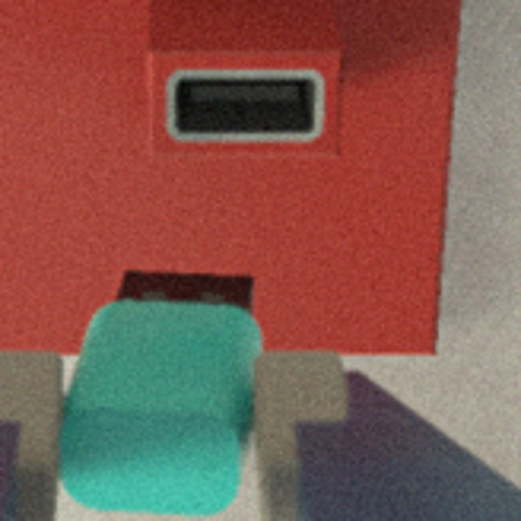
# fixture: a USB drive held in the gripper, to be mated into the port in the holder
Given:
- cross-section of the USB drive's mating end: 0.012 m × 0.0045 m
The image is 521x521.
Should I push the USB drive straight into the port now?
Not yet. Swing the USB drive's rear end 6° right, pivoting on its tip. Shift the USB drive 6.1 mm right and 15.3 mm to the near side. Then push it straight in.
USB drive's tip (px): x=189, y=294
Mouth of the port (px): x=245, y=105
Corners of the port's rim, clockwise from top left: x=175, y=77, x=316, y=77, x=314, y=133, x=175, y=133
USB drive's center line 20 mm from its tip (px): x=165, y=394
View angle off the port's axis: 19°
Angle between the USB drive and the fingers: 6°
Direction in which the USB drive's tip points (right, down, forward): [0.11, -0.45, 0.88]
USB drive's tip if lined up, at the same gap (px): x=248, y=131
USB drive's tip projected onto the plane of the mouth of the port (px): x=188, y=263
